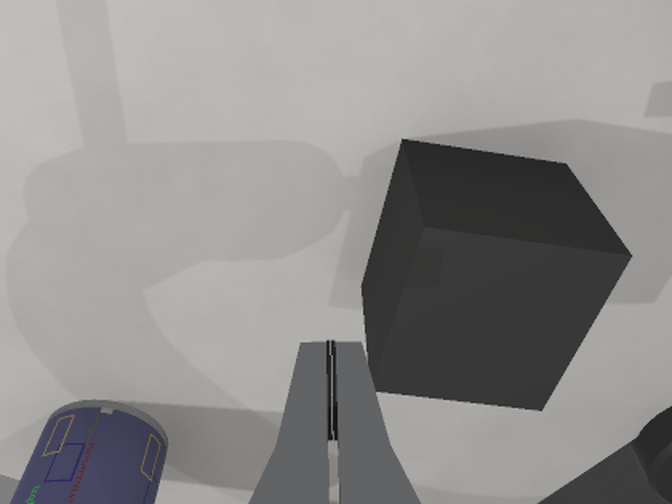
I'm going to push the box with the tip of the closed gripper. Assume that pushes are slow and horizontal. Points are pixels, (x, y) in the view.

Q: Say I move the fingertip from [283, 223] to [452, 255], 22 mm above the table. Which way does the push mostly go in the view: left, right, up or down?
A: right

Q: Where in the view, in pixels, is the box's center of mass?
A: [471, 273]

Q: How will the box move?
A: It slides along with almost no turn.
